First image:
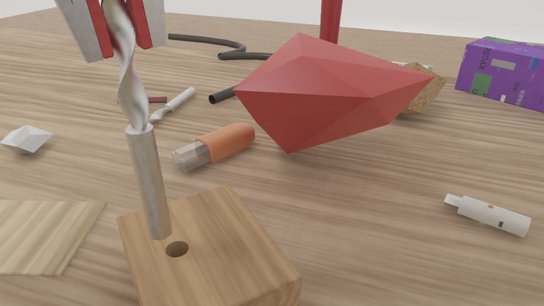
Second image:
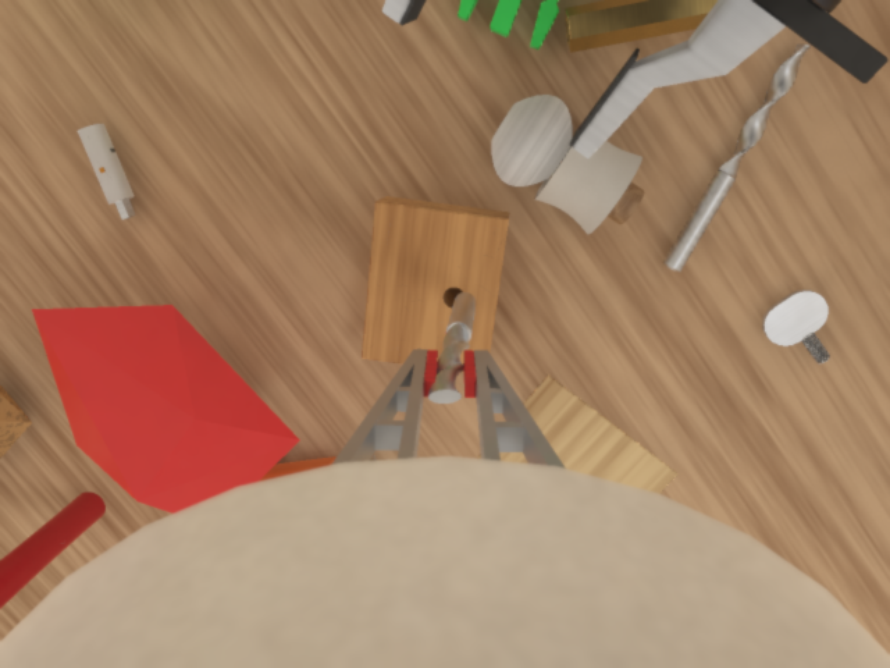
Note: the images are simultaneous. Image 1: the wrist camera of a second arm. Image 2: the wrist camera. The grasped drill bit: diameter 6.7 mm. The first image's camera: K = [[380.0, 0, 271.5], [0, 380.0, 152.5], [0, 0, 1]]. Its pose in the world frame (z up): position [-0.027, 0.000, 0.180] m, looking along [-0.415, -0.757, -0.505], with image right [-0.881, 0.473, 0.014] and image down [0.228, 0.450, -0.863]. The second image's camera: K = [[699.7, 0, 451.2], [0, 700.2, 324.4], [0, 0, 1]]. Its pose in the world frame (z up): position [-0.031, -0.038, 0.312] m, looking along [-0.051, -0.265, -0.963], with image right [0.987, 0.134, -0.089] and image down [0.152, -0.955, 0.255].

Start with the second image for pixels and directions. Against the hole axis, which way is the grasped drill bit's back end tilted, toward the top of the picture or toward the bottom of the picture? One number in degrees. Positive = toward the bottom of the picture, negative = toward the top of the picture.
1.4
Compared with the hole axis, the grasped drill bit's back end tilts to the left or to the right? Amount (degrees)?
0.9 degrees right
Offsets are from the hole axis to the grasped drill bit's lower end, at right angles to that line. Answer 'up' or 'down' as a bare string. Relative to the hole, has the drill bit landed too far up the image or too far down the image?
up
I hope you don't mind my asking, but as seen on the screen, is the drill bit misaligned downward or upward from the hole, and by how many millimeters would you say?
Upward, 0.6 mm
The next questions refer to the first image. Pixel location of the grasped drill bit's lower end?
(160,233)
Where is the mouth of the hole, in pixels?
(177,248)
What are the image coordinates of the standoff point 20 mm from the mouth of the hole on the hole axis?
(169,196)
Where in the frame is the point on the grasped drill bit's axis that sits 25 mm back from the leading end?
(145,159)
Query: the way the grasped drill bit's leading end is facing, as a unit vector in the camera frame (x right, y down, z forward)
[0.01, 0.87, 0.49]
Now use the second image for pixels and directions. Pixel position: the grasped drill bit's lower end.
(465,302)
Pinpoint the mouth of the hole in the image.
(454,297)
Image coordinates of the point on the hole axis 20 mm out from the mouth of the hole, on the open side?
(448,312)
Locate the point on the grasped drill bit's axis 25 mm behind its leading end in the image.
(460,325)
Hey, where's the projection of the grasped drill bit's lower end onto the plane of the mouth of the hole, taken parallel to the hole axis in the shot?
(467,296)
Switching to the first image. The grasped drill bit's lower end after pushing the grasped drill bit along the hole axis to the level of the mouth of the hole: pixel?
(164,256)
